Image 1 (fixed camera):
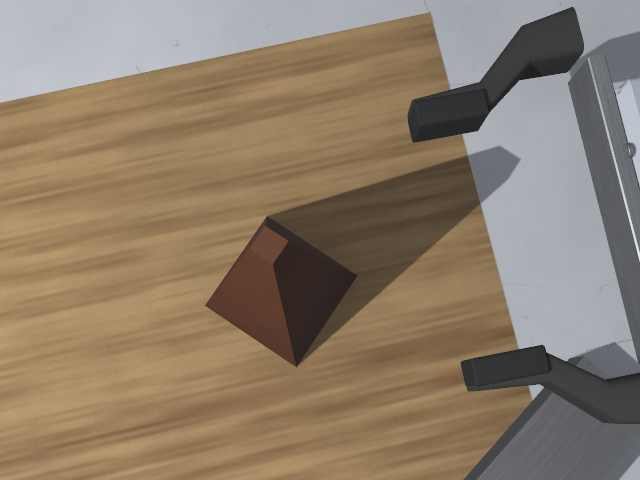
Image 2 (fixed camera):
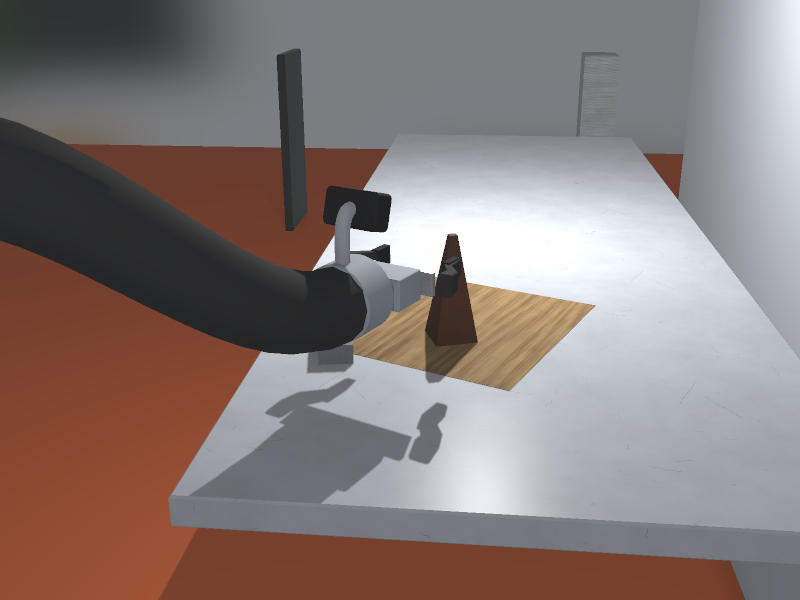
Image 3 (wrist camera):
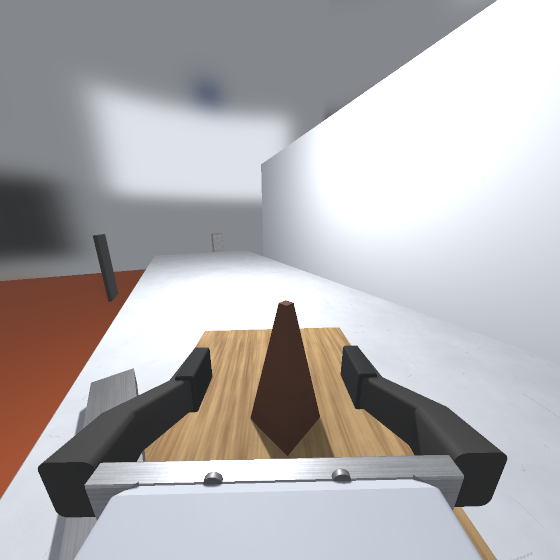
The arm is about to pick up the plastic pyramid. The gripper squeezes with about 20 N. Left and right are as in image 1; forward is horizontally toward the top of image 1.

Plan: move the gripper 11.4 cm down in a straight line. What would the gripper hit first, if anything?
The table
